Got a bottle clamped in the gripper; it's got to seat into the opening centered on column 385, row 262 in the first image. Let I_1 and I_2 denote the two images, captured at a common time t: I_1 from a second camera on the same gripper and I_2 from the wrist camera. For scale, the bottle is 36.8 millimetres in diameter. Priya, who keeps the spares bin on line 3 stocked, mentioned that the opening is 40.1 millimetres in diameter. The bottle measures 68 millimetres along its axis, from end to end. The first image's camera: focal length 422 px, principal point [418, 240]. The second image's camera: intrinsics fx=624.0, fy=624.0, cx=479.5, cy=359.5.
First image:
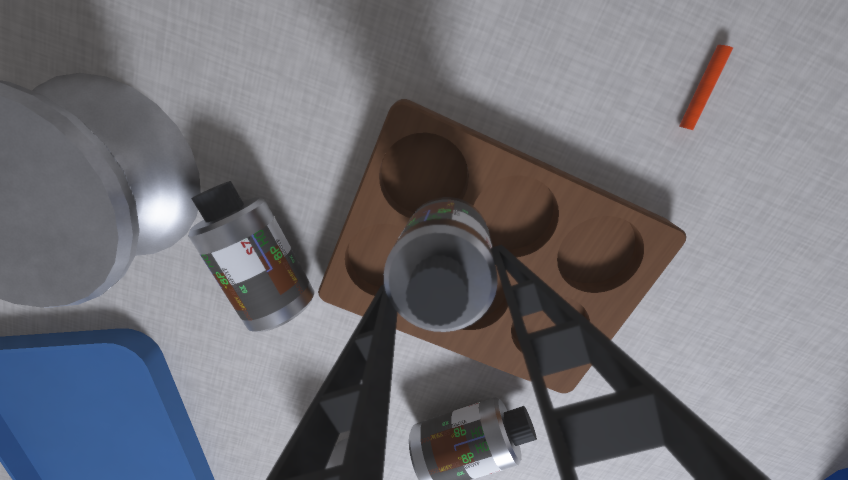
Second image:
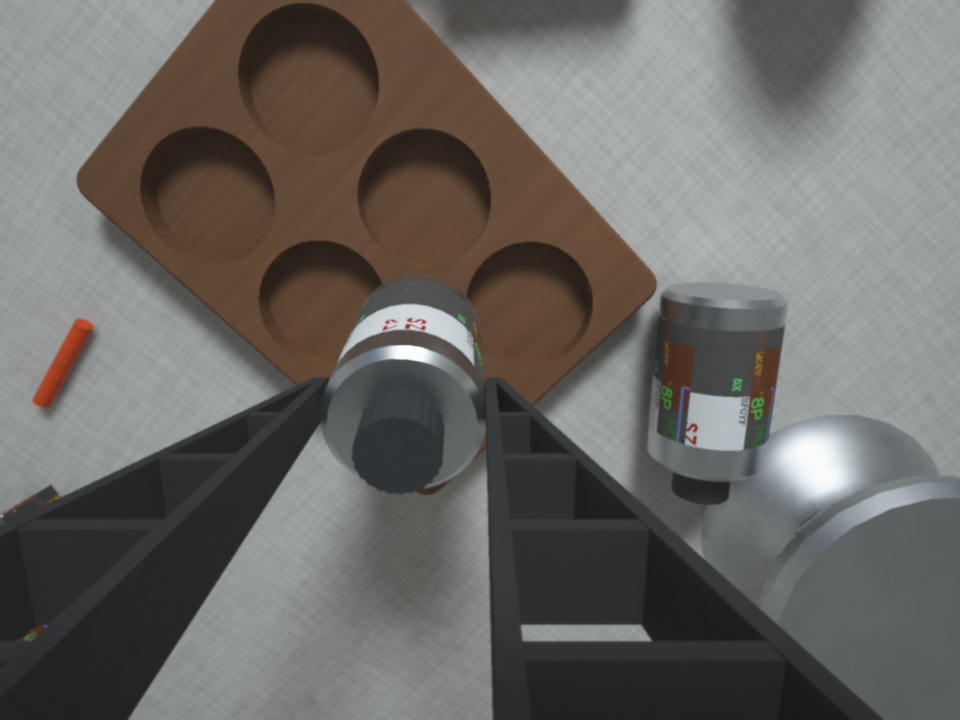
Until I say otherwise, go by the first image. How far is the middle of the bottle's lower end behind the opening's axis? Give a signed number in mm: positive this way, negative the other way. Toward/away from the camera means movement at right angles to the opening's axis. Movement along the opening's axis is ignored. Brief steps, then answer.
Leading end at [447, 237], opening at [385, 262]
Gap along the axis ≈ 10.0 mm
Pushed straight in, it lands at [446, 228]
Its miss has a component of 39.8 px toward the viewer
Scale that way ≈ 1.92 px/mm
Offset = 39.8 / 1.92 = 20.7 mm
Answer: -20.7
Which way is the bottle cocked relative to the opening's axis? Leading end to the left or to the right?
right
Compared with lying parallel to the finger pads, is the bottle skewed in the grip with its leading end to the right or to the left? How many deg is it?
1° right
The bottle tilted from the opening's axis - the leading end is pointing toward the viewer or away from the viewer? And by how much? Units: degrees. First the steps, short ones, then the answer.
Leading end at [447, 237]
50 mm back along its center line: [440, 275]
If it were straight, that would be at [450, 293]
The difference has a component of 16.0 px toward the viewer
At about 2.64 px/mm, that's 16.0 / 2.64 = 6.1 mm
Its back end leans asin(6.1 / 50) = 7° that way, so its leading end points away from the viewer
Answer: 7° away
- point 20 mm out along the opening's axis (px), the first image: [380, 281]
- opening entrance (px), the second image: [529, 306]
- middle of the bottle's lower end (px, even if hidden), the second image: [419, 331]
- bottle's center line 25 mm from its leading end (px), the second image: [413, 366]
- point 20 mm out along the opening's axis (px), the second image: [534, 319]
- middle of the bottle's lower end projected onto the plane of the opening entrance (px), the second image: [422, 324]
